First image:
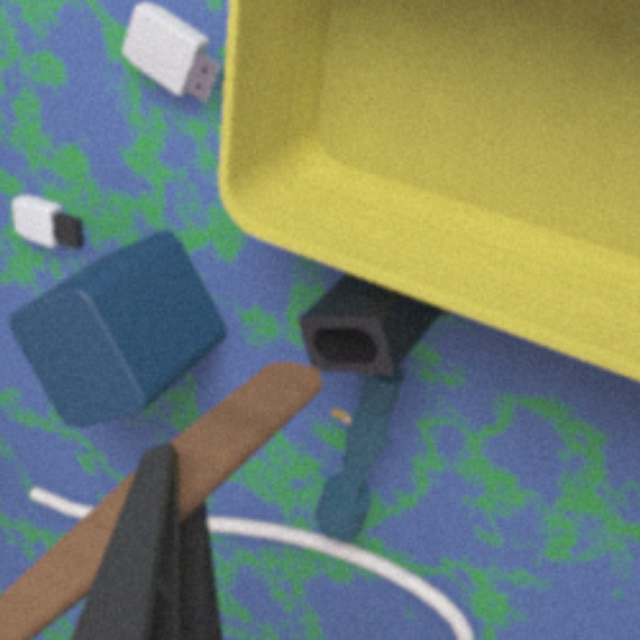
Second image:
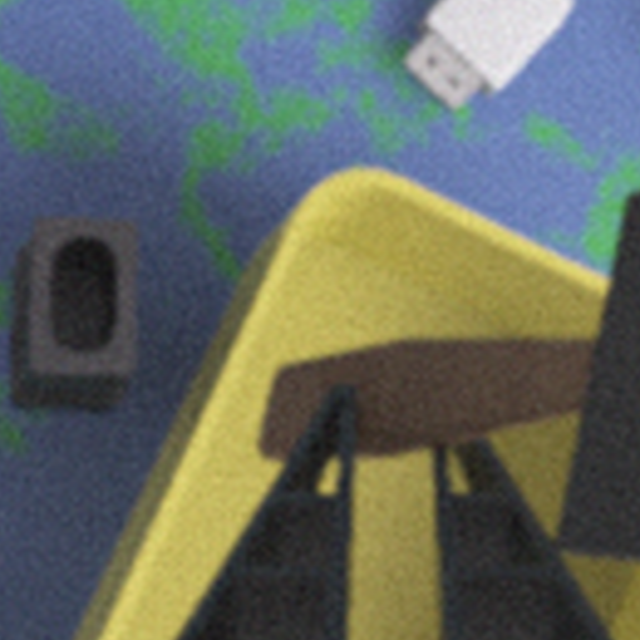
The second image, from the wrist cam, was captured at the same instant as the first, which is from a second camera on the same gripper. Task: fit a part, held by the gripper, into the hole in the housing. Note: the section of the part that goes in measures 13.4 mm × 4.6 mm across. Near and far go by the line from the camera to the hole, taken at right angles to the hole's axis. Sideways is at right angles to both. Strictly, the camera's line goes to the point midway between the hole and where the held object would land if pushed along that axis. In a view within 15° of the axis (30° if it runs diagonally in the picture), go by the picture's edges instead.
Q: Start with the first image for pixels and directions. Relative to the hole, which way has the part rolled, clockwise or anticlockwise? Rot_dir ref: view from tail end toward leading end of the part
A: clockwise

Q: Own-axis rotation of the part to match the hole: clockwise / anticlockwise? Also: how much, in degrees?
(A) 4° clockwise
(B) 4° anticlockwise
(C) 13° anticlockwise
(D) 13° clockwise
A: C

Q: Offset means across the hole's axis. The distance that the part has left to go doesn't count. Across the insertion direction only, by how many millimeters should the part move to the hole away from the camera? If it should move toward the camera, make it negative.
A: +31.8 mm

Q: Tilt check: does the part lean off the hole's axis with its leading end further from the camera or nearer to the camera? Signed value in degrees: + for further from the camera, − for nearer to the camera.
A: 6

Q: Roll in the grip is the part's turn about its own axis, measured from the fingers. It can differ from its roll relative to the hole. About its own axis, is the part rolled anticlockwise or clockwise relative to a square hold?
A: clockwise
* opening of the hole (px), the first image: [344, 345]
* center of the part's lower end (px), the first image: [302, 370]
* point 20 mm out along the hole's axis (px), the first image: [308, 384]
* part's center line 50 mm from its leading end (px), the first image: [154, 497]
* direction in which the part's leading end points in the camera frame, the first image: [0.53, -0.26, 0.80]
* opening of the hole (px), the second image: [84, 295]
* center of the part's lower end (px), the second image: [273, 413]
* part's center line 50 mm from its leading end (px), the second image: [401, 397]
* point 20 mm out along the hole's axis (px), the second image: [92, 275]
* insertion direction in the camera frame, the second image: [-0.24, 0.15, 0.96]
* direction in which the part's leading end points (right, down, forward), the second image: [-0.34, 0.10, 0.94]
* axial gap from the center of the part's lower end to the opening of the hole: 50.6 mm
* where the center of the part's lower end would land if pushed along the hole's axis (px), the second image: [220, 439]
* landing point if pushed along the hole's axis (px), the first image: [402, 266]

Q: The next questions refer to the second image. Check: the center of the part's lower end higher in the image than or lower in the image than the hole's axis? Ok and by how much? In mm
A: lower, 22.8 mm

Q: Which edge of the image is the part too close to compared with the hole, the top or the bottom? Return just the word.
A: bottom

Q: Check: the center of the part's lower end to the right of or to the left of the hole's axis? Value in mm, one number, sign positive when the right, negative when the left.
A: 22.3
